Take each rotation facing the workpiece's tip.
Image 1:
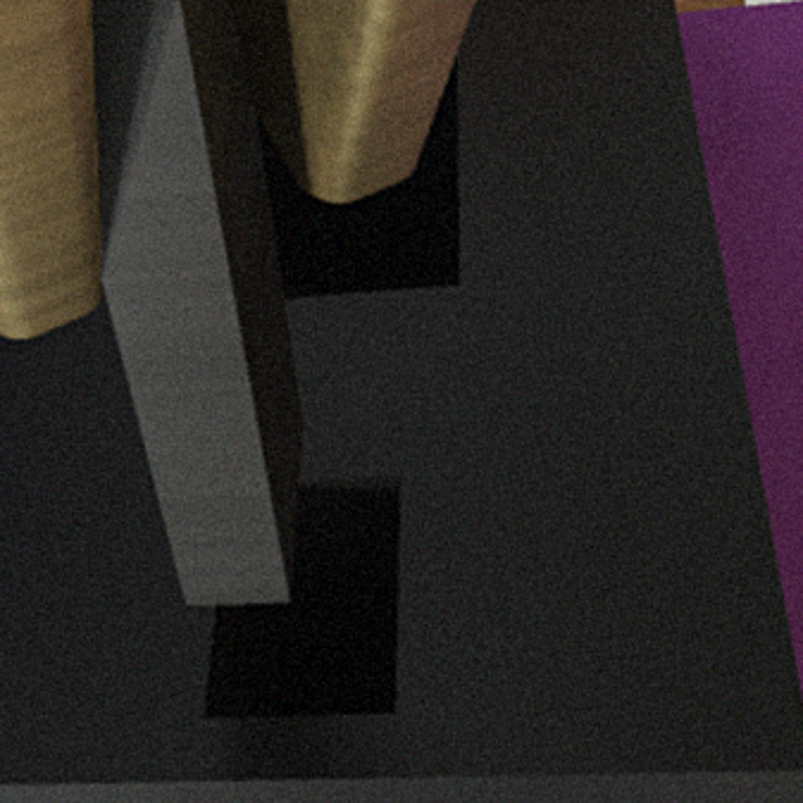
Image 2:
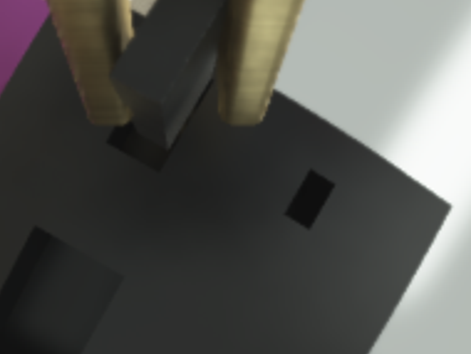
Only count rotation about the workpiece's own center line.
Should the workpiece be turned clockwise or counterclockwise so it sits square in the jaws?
clockwise

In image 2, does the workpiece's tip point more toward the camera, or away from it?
away
